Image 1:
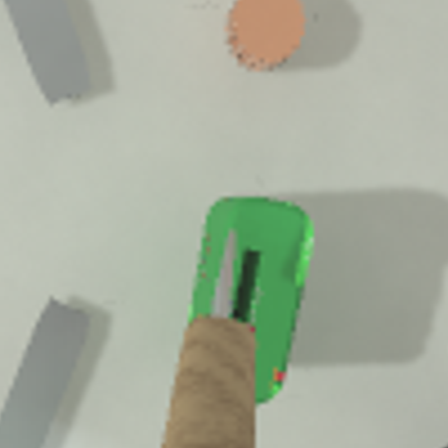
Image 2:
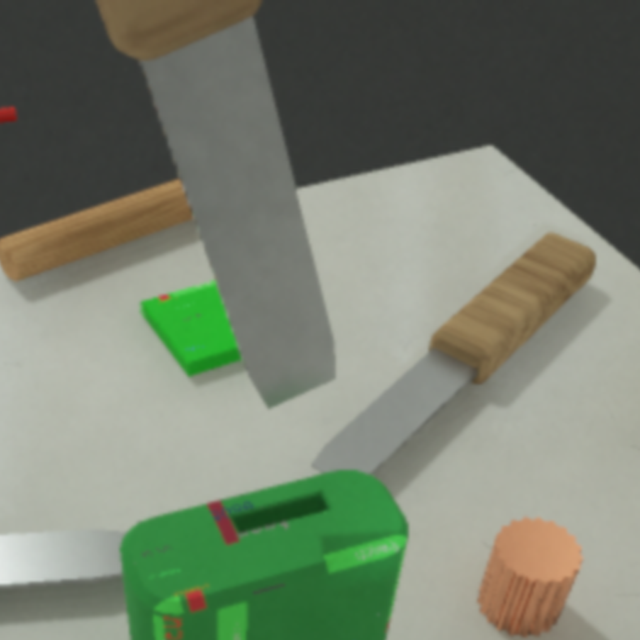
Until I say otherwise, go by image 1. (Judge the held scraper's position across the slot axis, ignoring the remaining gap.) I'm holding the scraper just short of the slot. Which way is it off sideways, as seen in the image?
Left.
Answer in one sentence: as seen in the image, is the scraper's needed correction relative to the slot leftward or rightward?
Its needed correction is rightward.
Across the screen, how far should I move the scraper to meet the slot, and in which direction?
7.7 mm to the right
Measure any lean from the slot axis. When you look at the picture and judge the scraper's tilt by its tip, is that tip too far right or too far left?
The tip is too far right.
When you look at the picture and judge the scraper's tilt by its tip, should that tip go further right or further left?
The tip should go further left.
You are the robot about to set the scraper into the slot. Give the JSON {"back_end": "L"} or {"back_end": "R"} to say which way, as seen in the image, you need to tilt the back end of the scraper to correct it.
{"back_end": "R"}
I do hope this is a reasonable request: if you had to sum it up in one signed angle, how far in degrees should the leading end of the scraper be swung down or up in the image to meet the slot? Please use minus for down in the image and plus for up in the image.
-14°
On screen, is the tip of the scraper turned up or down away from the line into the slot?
up
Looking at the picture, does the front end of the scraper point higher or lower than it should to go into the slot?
higher
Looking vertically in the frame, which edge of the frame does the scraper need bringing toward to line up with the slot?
The bottom edge
